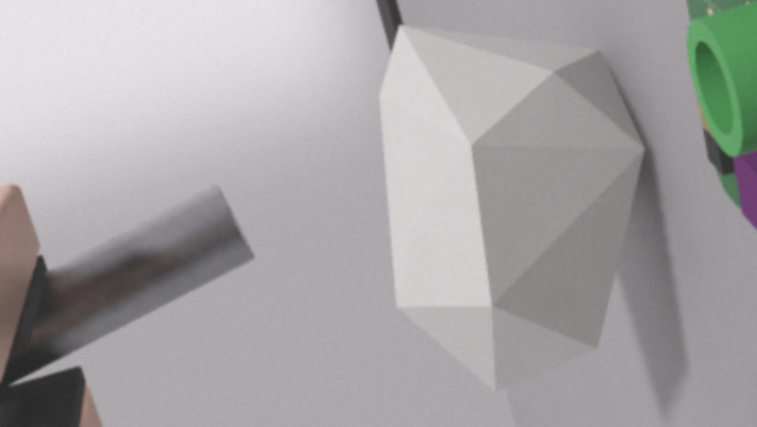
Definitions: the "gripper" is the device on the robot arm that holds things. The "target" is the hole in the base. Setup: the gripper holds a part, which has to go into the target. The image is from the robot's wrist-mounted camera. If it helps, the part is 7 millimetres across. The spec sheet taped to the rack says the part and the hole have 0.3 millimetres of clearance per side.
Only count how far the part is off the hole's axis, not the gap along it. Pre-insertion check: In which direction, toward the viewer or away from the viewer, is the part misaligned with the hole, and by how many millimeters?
Away from the viewer, 4.0 mm
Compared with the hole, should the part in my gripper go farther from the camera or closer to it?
It should go closer to the camera.
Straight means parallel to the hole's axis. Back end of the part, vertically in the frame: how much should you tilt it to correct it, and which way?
11°, up
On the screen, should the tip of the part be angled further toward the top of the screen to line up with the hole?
No
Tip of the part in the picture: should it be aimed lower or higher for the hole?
lower
